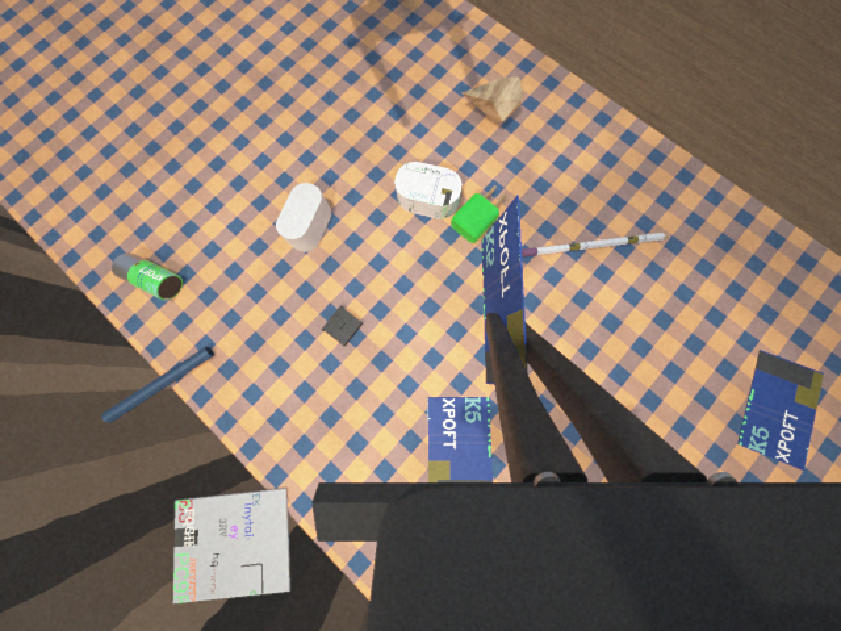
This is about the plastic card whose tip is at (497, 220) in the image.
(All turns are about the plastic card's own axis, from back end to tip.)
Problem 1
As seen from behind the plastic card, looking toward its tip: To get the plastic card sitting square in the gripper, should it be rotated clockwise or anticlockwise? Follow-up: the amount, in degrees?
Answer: Anticlockwise, 7°
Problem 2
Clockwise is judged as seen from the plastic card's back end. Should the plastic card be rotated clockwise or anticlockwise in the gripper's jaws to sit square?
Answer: Anticlockwise
